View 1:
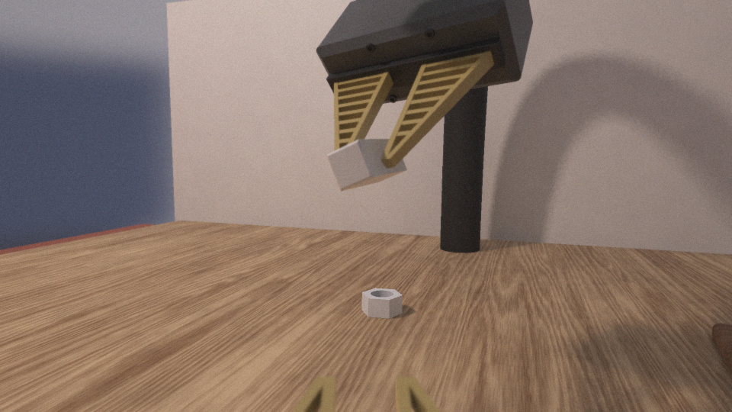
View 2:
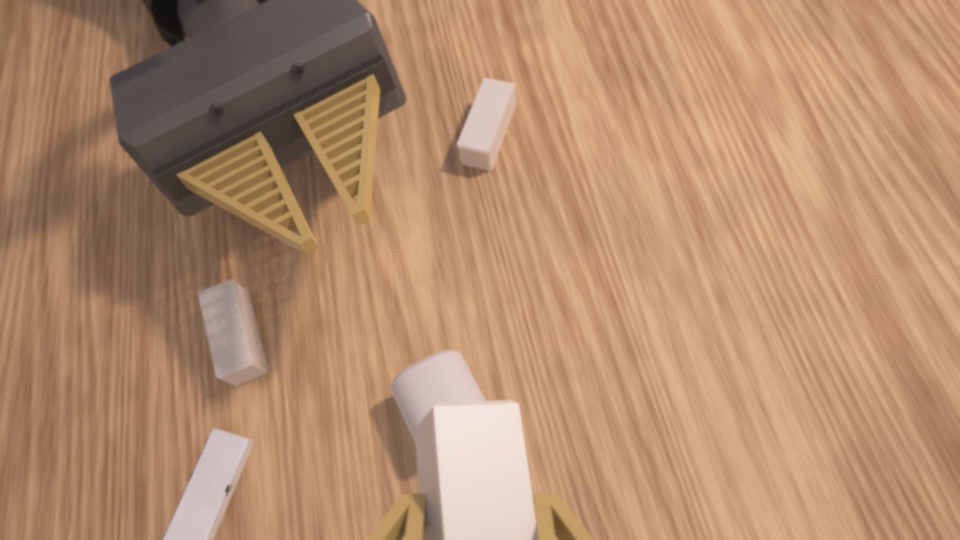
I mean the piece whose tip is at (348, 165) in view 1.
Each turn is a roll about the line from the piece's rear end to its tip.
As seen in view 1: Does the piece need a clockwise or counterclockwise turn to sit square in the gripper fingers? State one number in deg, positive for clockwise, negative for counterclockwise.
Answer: 17
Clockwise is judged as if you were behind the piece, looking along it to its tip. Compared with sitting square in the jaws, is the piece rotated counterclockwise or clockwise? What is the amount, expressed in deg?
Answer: clockwise, 17°
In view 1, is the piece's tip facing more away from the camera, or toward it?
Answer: toward
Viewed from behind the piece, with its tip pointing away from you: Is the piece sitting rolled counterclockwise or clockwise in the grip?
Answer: clockwise
